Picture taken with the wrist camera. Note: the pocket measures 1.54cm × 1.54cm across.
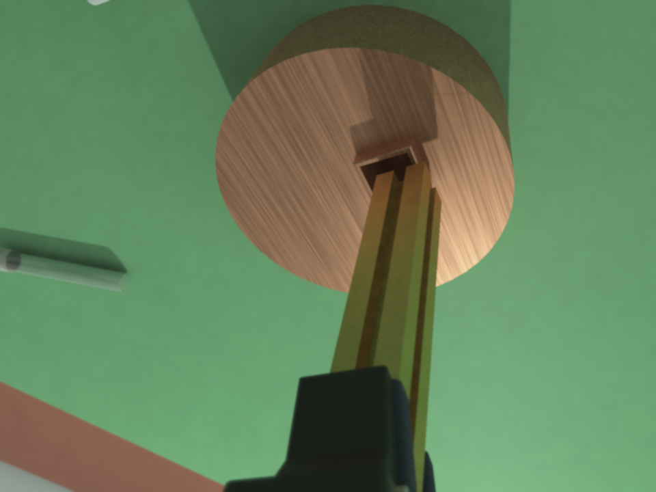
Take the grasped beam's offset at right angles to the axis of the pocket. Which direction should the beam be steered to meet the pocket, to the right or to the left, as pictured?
It should be steered to the left.
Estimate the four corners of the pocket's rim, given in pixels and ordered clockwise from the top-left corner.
(359, 166), (407, 152), (424, 193), (378, 204)
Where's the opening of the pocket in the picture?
(392, 180)
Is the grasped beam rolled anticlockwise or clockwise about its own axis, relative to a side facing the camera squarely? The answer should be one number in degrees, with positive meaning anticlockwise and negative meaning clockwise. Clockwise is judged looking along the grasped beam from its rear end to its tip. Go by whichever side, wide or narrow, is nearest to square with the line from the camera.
28
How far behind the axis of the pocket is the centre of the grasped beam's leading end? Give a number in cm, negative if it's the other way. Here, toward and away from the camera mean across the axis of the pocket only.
-0.03
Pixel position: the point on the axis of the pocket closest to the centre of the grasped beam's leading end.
(390, 186)
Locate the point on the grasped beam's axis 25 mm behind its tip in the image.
(400, 244)
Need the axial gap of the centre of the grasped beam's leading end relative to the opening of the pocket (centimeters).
0.34
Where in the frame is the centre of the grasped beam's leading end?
(409, 188)
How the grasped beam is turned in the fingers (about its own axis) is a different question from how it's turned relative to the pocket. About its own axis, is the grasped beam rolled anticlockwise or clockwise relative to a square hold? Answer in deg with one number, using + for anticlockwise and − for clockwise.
9
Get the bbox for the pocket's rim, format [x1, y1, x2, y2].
[359, 152, 424, 204]
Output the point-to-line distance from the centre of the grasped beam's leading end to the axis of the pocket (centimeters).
0.55
